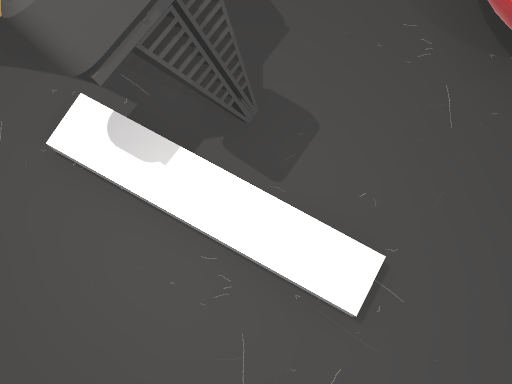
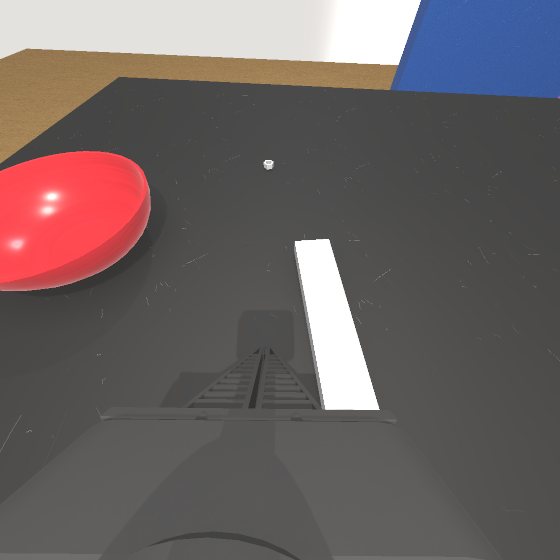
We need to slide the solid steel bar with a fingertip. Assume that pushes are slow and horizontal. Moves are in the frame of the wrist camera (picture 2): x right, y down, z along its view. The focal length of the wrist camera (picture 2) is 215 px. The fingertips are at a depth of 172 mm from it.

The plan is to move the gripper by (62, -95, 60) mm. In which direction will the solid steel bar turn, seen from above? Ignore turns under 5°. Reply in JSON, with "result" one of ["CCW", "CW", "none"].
{"result": "CW"}

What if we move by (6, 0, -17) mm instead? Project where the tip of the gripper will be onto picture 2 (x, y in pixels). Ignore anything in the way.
(271, 357)

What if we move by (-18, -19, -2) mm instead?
(243, 325)
